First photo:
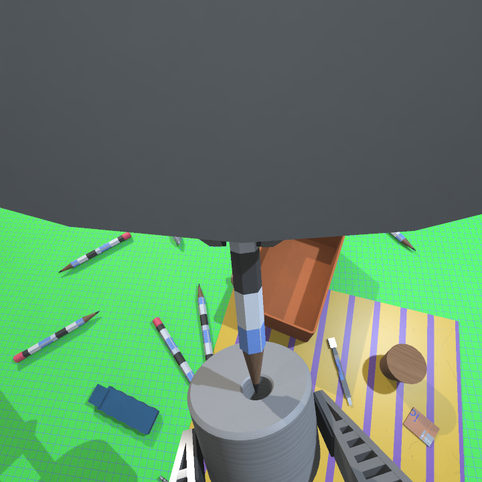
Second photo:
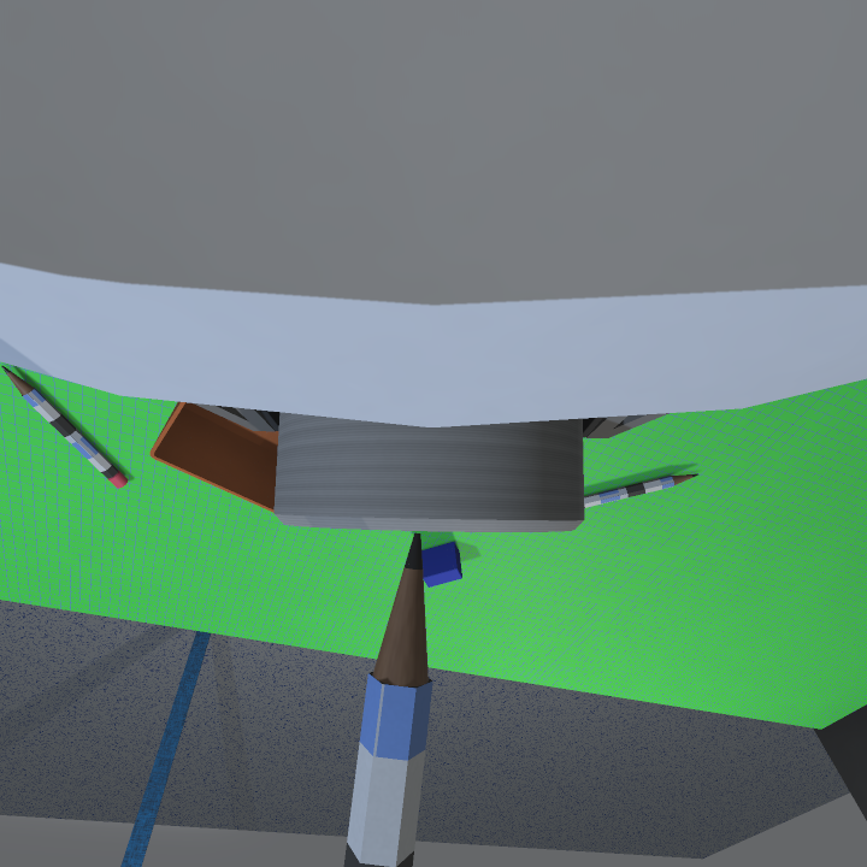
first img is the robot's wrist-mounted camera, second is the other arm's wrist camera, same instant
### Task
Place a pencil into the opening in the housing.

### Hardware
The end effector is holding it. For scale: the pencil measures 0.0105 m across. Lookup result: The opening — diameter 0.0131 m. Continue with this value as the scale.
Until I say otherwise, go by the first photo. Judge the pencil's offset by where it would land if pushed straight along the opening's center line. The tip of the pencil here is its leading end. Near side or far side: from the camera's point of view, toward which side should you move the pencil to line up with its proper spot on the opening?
Far side
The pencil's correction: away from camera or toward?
Away from the camera.
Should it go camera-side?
No.
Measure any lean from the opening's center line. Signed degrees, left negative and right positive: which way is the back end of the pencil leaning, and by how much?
+5°
